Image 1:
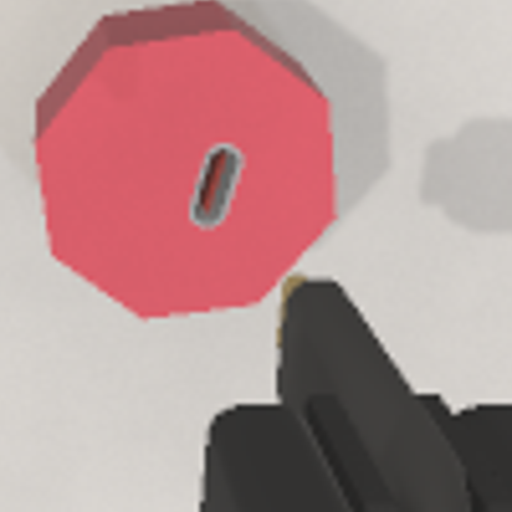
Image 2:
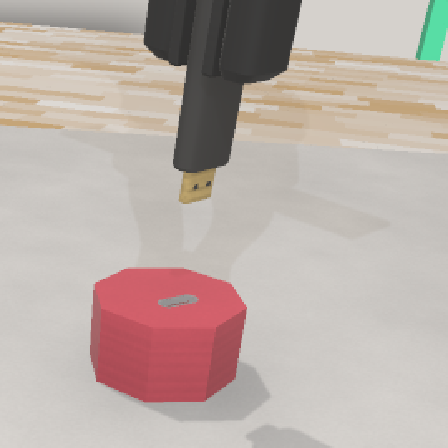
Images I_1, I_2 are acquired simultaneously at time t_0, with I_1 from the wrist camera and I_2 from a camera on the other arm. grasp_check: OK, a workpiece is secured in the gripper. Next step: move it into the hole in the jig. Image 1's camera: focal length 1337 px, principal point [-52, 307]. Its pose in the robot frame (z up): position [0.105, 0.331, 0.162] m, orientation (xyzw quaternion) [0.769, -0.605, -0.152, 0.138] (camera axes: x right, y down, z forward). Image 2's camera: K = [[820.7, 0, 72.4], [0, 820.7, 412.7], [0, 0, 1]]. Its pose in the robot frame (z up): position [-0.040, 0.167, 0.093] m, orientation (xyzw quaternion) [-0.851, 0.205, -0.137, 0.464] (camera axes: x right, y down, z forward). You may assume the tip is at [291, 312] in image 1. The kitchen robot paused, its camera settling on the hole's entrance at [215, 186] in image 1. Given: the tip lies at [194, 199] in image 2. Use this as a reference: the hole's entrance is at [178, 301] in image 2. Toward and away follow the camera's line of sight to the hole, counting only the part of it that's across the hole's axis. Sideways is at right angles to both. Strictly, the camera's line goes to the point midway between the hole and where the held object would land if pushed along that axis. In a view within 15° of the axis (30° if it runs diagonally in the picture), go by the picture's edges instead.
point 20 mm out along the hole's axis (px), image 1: [239, 250]
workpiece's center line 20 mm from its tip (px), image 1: [348, 412]
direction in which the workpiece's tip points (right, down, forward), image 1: [0.00, -0.41, 0.91]
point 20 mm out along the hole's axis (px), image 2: [188, 212]
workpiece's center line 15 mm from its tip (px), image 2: [207, 122]
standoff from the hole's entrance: 24.8 mm
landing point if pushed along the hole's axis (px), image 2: [180, 313]
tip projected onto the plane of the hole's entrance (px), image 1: [254, 224]

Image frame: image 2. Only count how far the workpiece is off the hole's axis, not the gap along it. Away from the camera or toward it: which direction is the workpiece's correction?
Away from the camera.

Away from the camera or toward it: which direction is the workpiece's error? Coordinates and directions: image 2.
Toward the camera.

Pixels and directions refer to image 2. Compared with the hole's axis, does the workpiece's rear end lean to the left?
no

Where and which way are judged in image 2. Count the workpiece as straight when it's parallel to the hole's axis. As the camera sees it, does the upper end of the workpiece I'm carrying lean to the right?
Yes

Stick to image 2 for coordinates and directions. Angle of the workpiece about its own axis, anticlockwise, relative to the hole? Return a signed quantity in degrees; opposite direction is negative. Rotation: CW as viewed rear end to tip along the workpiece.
13
